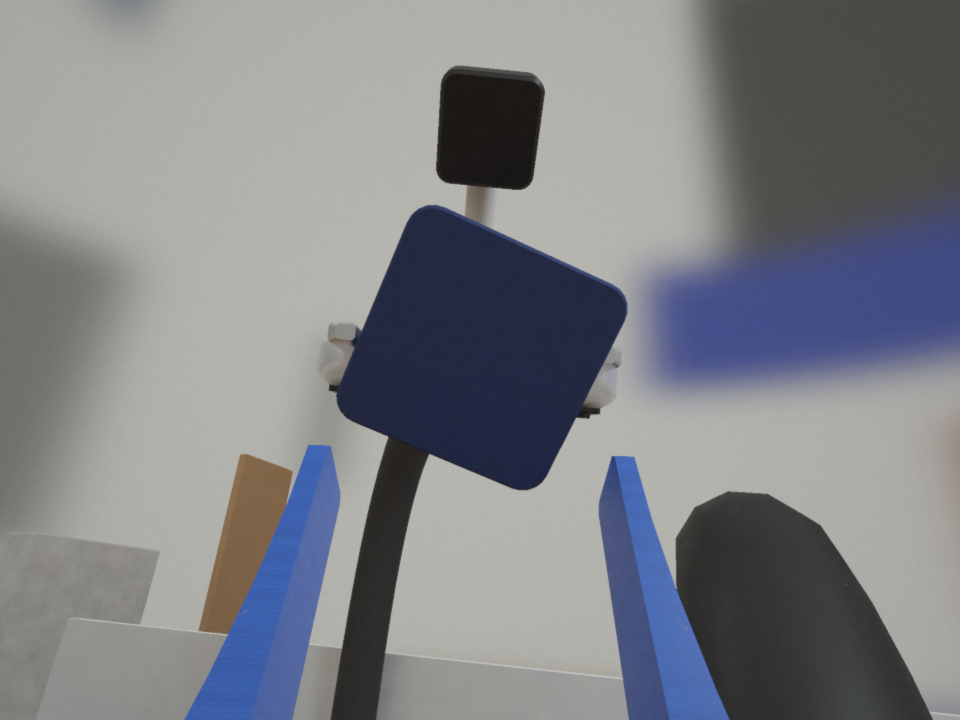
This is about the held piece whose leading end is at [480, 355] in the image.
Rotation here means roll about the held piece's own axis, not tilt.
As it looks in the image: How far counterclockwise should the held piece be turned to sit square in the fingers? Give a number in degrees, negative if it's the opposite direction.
18.9
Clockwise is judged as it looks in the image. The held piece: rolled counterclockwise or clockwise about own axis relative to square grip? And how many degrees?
18.9° clockwise
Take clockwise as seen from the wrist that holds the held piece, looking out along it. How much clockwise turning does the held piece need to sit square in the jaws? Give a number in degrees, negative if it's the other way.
18.9
